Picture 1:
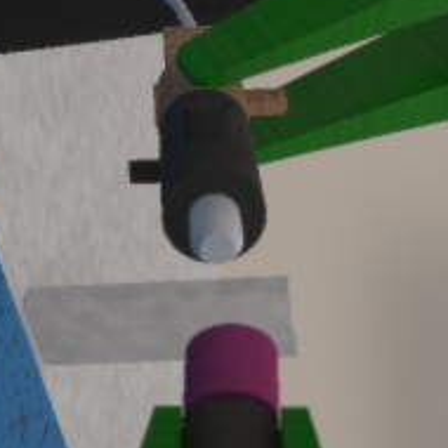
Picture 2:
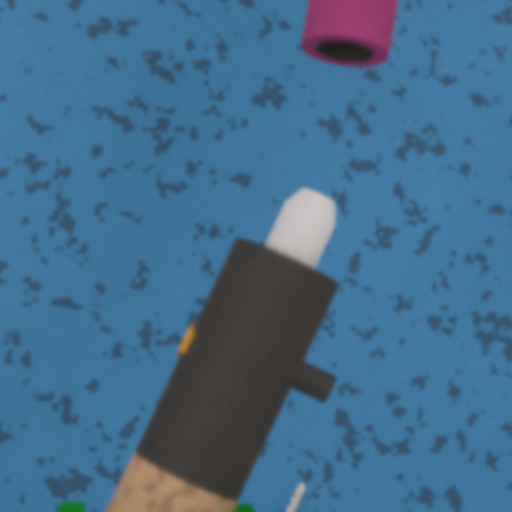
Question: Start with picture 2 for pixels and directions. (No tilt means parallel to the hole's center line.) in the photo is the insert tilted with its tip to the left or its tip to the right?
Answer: right
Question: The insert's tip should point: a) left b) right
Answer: a
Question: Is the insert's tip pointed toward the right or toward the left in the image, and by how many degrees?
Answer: Toward the right, 16°
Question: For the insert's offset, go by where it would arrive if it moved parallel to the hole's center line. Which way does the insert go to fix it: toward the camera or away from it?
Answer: Toward the camera, 1.9 mm.
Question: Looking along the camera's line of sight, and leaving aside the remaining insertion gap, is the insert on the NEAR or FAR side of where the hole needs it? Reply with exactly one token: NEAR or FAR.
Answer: FAR
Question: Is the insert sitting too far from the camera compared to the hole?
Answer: Yes
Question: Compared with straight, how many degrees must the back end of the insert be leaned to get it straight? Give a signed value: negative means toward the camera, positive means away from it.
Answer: -2°
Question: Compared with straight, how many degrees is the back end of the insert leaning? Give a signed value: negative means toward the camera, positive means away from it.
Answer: +2°
